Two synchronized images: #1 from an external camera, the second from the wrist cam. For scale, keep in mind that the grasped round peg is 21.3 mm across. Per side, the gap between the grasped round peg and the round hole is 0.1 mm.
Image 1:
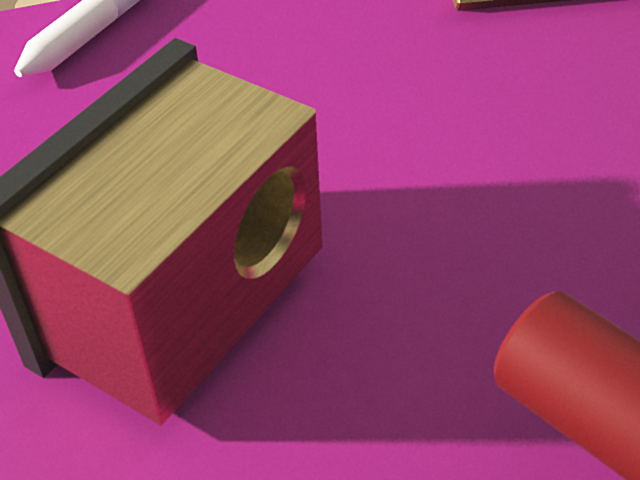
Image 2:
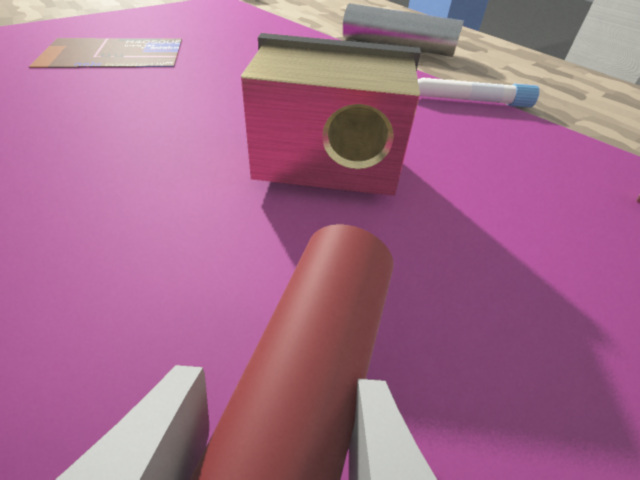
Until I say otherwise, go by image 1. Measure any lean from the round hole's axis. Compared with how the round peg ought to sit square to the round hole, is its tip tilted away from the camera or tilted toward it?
Away from the camera

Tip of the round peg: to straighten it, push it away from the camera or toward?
Toward

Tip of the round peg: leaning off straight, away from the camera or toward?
Away

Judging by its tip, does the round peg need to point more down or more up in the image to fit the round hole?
down

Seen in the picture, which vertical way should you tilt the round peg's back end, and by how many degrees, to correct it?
Up, 9°

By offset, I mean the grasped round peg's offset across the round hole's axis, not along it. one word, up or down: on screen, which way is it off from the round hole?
up

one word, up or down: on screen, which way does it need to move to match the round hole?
down
